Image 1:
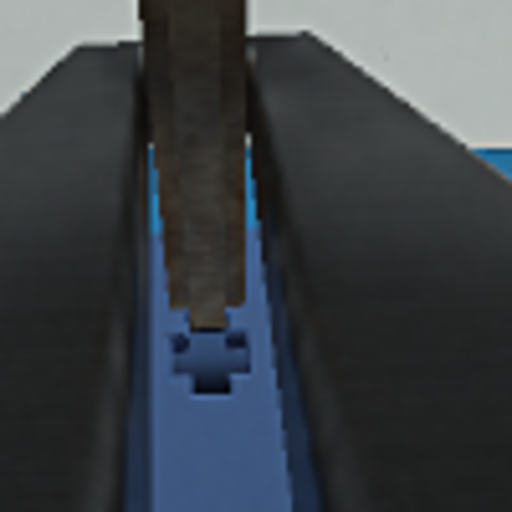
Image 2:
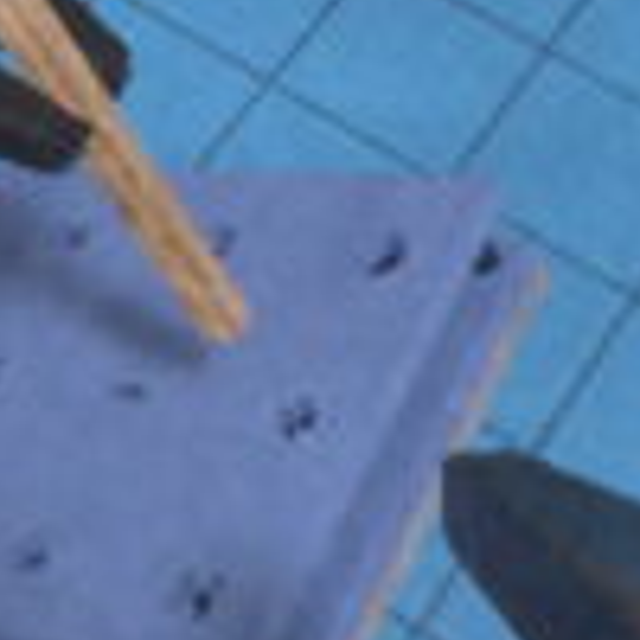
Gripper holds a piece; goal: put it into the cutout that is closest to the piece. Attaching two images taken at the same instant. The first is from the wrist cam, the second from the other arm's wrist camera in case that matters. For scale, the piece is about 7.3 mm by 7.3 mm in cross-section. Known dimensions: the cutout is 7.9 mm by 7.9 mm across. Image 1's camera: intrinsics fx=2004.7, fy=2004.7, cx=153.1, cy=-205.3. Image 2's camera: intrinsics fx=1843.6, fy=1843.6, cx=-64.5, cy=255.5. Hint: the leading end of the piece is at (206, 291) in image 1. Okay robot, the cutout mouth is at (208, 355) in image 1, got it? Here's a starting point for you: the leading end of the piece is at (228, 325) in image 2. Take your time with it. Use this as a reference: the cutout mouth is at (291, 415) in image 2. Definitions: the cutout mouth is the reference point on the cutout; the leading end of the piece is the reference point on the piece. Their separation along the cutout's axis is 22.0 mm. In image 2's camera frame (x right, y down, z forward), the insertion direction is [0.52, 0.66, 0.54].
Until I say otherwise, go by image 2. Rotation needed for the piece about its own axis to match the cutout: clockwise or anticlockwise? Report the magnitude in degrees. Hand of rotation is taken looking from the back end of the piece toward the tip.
0°
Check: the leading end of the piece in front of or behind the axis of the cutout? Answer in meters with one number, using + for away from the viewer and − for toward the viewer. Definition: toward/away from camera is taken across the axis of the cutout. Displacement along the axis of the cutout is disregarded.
-0.0001
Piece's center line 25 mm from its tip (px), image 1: (202, 198)
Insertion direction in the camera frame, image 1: [0.04, 0.52, 0.86]
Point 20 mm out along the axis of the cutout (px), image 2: (234, 332)
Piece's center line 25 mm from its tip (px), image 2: (151, 212)
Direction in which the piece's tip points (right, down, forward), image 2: [0.52, 0.66, 0.55]
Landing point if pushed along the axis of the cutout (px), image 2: (290, 416)
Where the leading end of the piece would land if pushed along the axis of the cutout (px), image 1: (210, 355)
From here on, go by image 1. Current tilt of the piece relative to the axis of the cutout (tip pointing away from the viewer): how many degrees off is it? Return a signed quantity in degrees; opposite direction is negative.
-1
